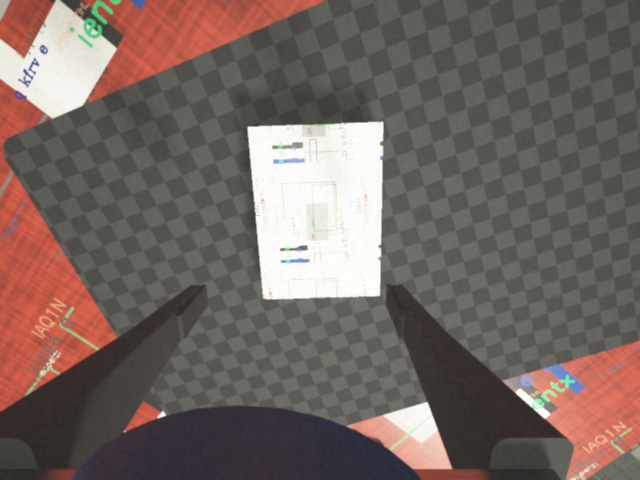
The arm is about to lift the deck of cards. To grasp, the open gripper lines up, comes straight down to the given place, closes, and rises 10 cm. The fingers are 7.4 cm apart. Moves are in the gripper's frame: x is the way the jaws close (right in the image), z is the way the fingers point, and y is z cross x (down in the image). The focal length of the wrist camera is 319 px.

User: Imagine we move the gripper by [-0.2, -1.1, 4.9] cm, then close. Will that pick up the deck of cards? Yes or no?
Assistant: No
